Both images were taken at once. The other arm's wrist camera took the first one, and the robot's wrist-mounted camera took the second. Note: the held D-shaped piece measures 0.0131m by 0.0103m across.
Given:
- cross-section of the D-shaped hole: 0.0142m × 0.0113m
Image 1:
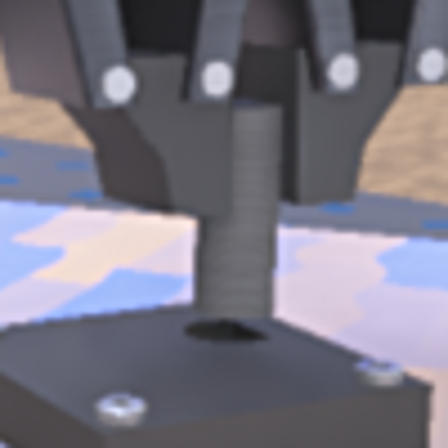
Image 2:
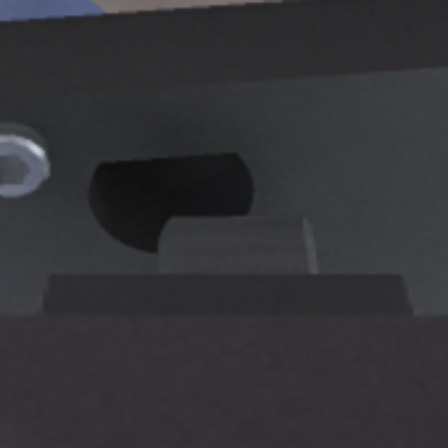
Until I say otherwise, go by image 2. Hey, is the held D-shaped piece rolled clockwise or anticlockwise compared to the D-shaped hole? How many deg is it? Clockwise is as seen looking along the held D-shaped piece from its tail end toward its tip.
Clockwise, 3°
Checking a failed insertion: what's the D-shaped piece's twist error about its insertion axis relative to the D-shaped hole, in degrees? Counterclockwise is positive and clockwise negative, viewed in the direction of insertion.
-3°
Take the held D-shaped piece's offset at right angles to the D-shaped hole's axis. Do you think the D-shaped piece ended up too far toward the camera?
No
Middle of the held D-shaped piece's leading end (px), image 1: (235, 309)
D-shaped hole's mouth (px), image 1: (228, 330)
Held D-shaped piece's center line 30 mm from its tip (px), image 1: (242, 109)
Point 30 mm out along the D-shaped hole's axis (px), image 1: (235, 137)
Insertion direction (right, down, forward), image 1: [-0.01, 0.95, 0.32]
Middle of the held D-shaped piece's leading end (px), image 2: (236, 249)
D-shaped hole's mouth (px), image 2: (171, 195)
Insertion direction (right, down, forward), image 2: [-0.06, -0.72, 0.69]
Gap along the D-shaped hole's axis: 4.9 mm
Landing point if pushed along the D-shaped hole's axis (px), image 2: (231, 209)
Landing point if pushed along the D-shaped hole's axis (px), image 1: (234, 340)
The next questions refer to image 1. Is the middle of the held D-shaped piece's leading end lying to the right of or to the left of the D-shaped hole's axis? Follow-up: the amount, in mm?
Right, 0.9 mm
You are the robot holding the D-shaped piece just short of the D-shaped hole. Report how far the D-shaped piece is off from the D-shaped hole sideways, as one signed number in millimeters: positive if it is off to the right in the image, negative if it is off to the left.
+0.9 mm
